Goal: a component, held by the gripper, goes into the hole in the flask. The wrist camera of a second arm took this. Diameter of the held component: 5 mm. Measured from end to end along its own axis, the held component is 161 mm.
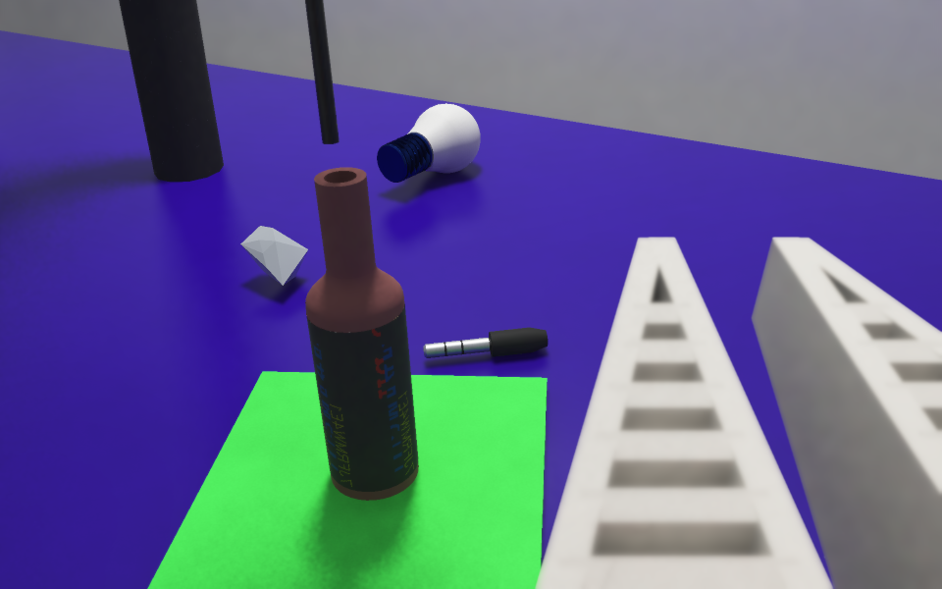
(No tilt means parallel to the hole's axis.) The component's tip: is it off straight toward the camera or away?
Toward, by 4°.
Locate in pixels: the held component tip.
(330, 142)
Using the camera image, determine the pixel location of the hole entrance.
(340, 176)
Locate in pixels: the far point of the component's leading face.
(330, 140)
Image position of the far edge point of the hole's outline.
(339, 170)
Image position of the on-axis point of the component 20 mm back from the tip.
(322, 74)
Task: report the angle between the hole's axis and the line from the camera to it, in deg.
69
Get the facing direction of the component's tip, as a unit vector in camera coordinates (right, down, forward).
[0.05, 0.91, 0.42]
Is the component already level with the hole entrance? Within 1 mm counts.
no
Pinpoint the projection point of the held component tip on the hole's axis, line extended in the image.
(336, 141)
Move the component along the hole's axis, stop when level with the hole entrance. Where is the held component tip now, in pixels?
(335, 178)
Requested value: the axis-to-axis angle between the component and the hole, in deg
4
